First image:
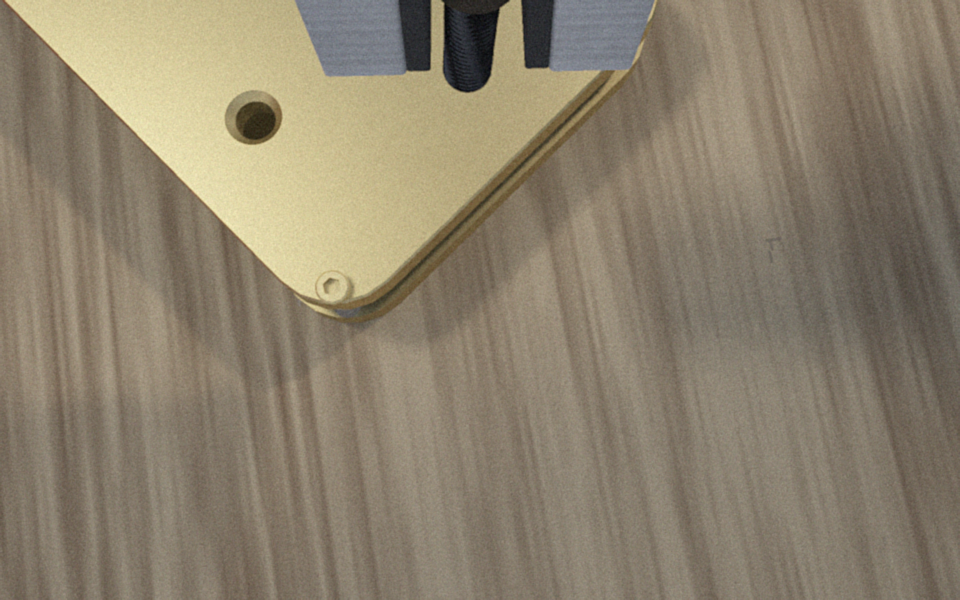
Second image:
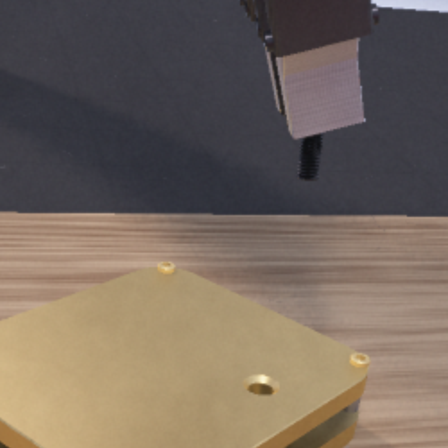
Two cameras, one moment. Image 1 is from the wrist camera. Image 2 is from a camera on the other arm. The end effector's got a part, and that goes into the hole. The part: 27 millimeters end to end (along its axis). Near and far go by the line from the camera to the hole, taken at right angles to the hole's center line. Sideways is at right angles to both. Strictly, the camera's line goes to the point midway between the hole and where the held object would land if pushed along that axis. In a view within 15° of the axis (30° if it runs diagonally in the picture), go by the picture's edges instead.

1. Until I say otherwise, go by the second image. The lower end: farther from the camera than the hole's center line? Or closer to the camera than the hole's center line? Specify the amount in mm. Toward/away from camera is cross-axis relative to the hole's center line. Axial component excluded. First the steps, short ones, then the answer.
The second image: lower end at (307, 178), hole at (261, 385)
The first image: lower end at (467, 71), hole at (253, 117)
Let g be the gap along the axis, d the offset away from the second image's camera, and s the offset to the right in the second image
s ≈ 3.7 mm
In the second image it looks 57.7 mm out along the axis: 0.85 g + 0.52 d = 57.7
In the first image it looks -8.8 mm out along the axis: 0.43 g - 0.65 d - 0.63 s = -8.8
Solving: g = 44.0 mm, d = 39.1 mm
Final answer: 39.1 mm farther
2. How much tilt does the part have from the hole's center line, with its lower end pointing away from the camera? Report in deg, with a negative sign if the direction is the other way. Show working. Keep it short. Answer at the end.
Lower end at (307, 178)
10 mm back along its center line: (311, 141)
If it were straight, that would be at (313, 141)
The difference has a component of 0.5 px farther from the camera
At about 1.1 px/mm, that's 0.5 / 1.1 = 0.5 mm
Its rear end leans asin(0.5 / 10) = 3° that way, so its lower end points closer to the camera
Final answer: -3
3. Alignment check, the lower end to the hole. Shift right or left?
left
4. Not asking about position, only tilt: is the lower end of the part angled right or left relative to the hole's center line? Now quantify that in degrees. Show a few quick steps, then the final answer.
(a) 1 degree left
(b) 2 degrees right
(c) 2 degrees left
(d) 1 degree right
Lower end at (307, 178)
10 mm back along its center line: (311, 141)
If it were straight, that would be at (313, 141)
The difference has a component of 1.5 px left
At about 3.75 px/mm, that's 1.5 / 3.75 = 0.4 mm
Its rear end leans asin(0.4 / 10) = 2° that way, so its lower end points right
Final answer: b
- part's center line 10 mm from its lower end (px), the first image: (470, 30)
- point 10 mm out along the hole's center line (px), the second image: (266, 352)
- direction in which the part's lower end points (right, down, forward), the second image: [-0.07, 0.86, 0.51]
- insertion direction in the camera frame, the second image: [-0.11, 0.83, 0.55]
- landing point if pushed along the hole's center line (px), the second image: (284, 320)
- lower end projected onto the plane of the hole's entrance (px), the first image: (472, 180)
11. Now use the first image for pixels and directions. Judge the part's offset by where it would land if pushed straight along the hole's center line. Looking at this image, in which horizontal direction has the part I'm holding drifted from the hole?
To the right.
